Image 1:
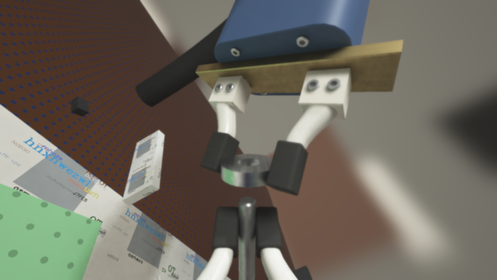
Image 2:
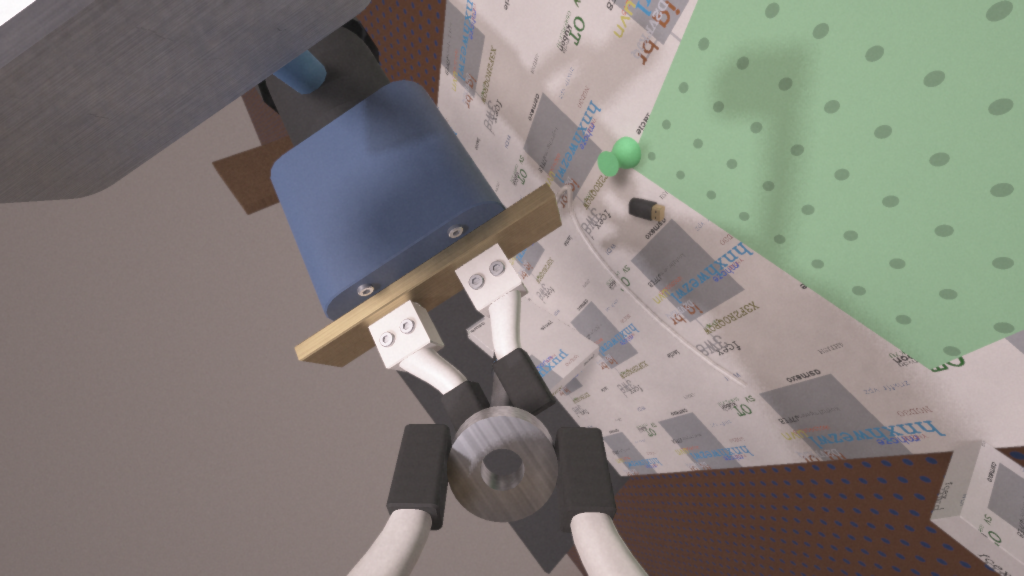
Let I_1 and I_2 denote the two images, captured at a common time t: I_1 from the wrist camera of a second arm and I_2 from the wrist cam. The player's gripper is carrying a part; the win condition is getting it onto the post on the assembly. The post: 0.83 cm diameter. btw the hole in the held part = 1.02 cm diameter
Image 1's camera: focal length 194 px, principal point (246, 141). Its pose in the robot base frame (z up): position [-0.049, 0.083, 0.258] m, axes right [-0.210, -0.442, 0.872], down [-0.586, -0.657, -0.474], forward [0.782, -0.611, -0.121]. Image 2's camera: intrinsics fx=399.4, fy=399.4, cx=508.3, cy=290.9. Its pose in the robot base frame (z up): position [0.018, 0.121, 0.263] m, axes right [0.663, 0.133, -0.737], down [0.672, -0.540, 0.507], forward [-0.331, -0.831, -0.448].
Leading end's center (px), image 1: (249, 175)
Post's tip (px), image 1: (246, 200)
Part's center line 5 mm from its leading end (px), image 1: (249, 165)
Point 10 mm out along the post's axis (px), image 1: (246, 180)
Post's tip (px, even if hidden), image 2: (503, 428)
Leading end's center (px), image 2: (502, 455)
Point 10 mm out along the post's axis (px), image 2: (502, 445)
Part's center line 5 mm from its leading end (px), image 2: (502, 466)
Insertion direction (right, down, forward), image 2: [0.00, -0.09, 1.00]
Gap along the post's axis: 11.8 mm
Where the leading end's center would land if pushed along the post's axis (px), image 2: (503, 434)
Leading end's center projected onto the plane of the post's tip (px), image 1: (249, 198)
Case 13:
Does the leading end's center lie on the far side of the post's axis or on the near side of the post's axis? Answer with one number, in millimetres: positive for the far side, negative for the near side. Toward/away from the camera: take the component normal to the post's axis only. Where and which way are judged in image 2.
1.8
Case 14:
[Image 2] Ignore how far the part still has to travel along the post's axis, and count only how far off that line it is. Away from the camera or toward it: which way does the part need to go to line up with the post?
toward
